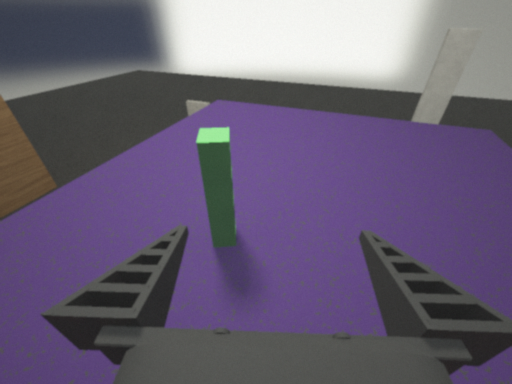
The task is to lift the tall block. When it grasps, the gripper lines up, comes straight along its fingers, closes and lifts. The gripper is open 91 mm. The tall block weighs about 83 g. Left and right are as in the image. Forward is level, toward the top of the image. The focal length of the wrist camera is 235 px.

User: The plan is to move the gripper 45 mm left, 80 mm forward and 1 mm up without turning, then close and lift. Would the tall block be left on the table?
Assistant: Yes

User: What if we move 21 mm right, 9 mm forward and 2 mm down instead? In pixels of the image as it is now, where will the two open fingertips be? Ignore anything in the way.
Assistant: [229, 220] and [391, 224]

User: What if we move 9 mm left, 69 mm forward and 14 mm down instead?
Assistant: [199, 179] and [313, 182]
